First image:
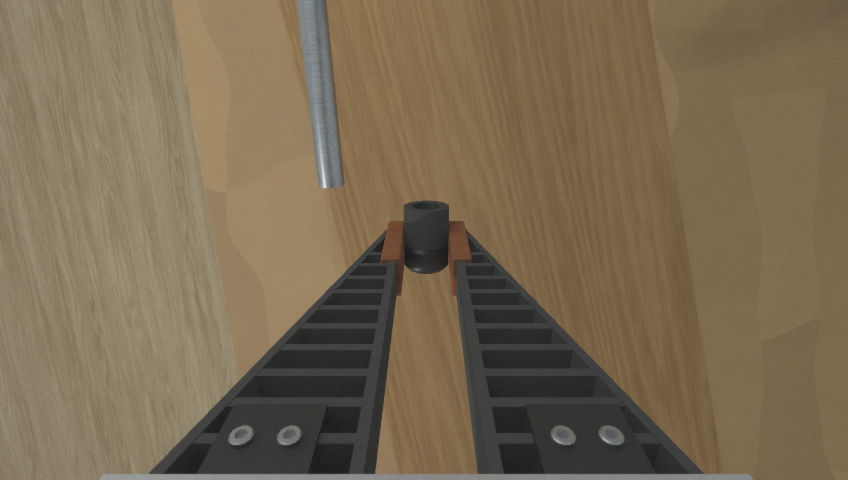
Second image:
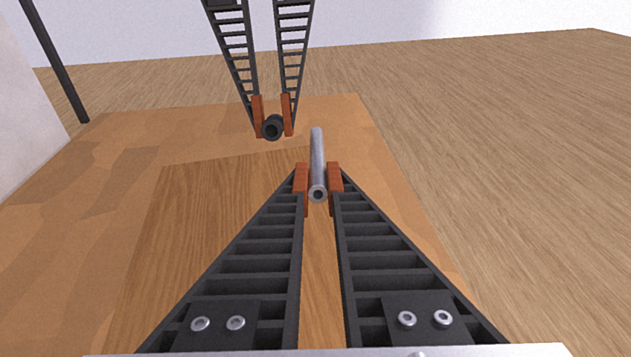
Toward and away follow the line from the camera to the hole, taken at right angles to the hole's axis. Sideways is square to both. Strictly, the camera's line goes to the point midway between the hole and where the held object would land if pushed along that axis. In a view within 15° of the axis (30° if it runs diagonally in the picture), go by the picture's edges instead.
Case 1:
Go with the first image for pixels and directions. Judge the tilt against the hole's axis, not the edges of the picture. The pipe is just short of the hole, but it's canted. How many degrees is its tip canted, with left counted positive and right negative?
-2°
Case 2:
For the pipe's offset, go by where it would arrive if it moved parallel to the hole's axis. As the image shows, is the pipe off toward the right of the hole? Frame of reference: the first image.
No
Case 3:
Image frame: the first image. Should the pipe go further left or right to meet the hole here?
right
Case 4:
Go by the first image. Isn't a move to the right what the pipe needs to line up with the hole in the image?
Yes
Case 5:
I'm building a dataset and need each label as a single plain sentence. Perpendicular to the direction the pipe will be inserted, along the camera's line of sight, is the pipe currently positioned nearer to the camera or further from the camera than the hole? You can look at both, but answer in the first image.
It is positioned further from the camera.
